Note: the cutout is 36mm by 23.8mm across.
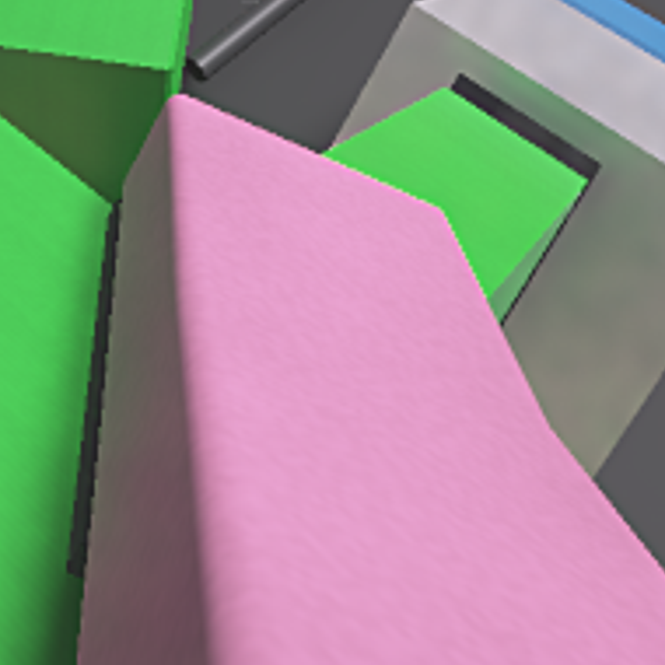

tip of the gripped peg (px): [454, 233]
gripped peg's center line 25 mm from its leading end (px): [399, 284]
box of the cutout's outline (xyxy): [348, 72, 602, 361]
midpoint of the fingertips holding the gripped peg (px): [107, 522]
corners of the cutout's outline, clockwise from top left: [459, 72], [602, 164], [480, 361], [348, 263]
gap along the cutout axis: 9.1 mm
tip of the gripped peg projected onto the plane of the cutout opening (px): [471, 217]
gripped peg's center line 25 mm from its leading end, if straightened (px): [399, 284]
